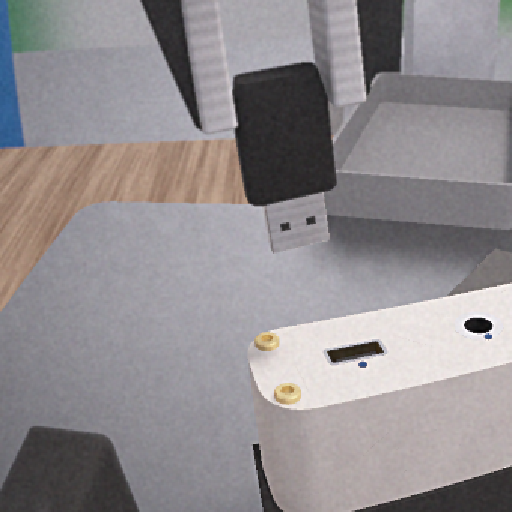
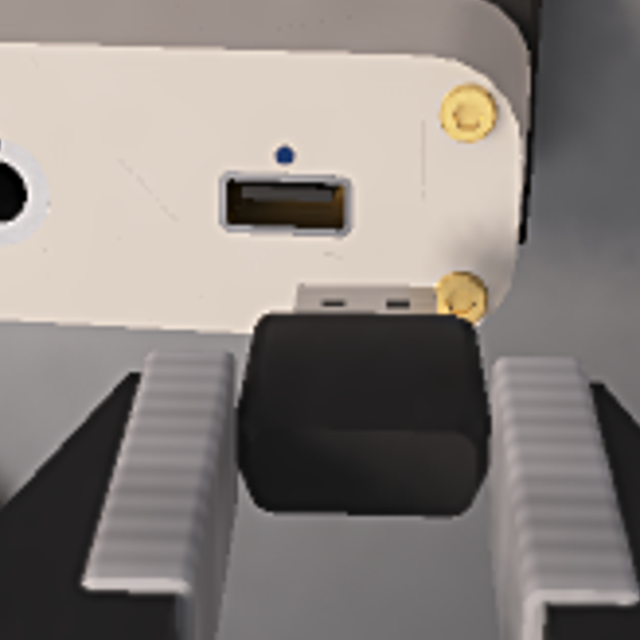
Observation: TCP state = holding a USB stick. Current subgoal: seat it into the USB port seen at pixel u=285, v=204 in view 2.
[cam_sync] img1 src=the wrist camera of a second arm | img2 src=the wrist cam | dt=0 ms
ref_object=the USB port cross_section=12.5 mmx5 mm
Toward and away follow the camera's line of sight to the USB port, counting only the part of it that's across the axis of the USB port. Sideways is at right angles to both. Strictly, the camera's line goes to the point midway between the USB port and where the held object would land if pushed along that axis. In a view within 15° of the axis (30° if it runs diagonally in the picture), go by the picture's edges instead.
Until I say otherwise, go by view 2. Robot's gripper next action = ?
Swing the USB stick's back end 4° left and 5° away from the camera, pivoting on its tip. Move the USB stick 10.9 mm left and 4.7 mm away from the camera. Then push it straight in.
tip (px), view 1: (298, 242)
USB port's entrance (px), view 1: (355, 352)
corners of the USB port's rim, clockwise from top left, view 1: (326, 351), (377, 340), (384, 352), (332, 363)
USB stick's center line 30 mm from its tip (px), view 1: (279, 106)
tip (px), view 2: (365, 309)
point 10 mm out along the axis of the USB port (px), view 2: (269, 233)
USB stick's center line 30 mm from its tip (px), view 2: (362, 436)
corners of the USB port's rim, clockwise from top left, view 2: (225, 178), (345, 183), (344, 230), (226, 224)
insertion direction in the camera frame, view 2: [0.16, -0.39, 0.91]
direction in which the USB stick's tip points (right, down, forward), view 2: [0.06, -0.35, 0.93]
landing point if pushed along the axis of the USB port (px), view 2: (399, 205)
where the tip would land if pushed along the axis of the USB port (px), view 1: (306, 363)
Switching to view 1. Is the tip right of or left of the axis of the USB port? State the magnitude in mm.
left, 11.3 mm
